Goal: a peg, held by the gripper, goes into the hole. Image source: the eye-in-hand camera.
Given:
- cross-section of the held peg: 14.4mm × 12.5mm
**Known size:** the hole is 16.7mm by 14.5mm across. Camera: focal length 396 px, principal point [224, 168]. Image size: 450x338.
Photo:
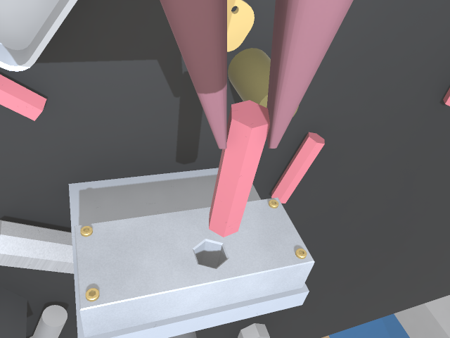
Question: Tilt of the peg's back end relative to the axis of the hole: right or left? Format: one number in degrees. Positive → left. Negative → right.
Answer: -1
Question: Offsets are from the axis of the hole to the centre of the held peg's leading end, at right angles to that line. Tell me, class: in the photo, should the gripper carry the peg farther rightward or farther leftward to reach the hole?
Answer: It should carry it farther leftward.
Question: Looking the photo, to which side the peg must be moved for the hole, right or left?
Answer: Left
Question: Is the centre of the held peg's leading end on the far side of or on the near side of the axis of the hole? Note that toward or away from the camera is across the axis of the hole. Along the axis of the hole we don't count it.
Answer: Near side
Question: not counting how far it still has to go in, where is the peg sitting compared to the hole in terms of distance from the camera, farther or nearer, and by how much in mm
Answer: nearer, 6.4 mm
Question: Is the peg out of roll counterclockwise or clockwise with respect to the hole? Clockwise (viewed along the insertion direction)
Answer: Clockwise
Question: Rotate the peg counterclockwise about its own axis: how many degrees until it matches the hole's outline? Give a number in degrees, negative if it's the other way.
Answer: 17
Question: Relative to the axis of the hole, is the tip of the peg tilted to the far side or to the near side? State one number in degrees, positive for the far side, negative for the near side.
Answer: 5
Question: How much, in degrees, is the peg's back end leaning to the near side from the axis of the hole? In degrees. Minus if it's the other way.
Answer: 5
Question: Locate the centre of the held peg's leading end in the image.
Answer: [223, 223]
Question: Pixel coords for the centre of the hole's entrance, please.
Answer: [210, 253]
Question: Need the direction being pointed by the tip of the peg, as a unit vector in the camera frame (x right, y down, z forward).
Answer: [-0.15, 0.68, 0.71]
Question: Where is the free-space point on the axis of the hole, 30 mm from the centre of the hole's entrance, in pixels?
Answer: [219, 211]
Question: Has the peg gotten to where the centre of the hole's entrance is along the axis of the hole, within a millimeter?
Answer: No
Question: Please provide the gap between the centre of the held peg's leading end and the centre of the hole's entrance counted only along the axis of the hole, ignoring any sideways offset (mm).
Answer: 30.2 mm
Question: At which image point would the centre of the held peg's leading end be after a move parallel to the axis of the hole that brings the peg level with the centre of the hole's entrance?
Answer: [214, 265]
